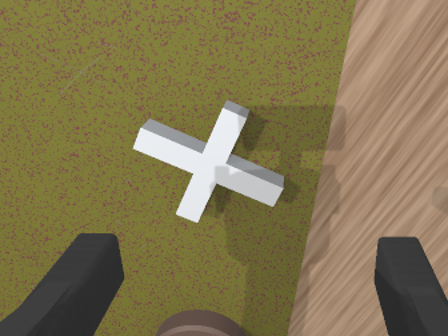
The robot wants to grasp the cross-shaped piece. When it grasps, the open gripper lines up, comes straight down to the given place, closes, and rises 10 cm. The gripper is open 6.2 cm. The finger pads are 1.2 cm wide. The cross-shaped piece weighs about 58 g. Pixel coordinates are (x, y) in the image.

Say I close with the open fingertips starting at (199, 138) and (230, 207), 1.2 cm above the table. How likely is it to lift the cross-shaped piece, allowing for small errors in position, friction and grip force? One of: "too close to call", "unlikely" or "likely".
likely
